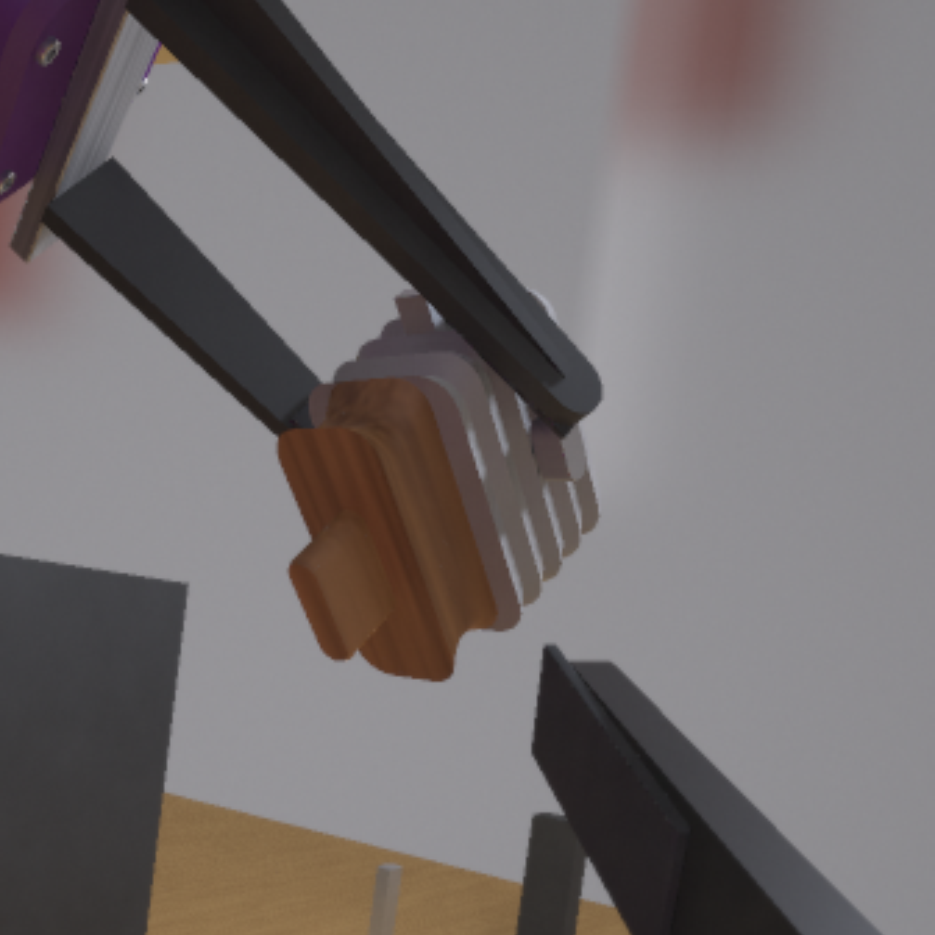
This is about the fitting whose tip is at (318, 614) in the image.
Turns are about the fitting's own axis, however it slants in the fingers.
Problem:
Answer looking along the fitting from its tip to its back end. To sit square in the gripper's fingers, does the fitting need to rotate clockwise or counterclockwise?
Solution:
counterclockwise

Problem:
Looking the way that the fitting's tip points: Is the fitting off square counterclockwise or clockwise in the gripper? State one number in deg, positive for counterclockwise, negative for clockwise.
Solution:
31
